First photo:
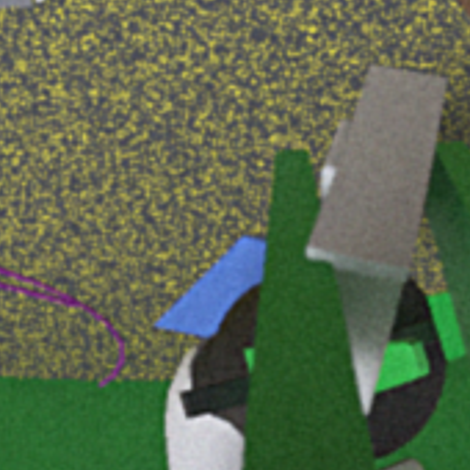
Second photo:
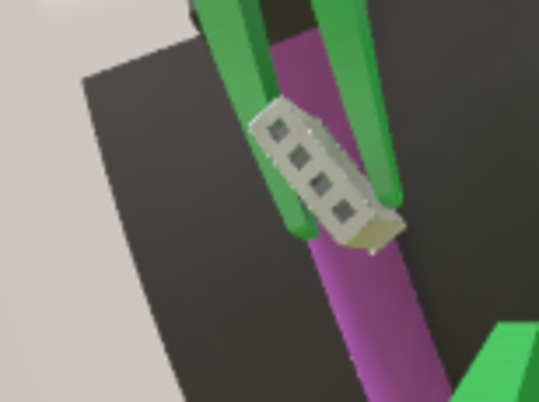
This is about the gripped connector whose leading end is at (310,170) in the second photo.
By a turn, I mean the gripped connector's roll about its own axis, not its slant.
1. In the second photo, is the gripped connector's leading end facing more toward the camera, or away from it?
toward

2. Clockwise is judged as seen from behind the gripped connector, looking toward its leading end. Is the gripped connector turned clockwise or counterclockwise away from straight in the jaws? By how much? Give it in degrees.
clockwise, 20°

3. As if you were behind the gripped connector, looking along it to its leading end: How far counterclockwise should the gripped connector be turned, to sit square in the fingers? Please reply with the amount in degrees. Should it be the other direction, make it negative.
20

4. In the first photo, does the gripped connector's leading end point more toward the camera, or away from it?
away
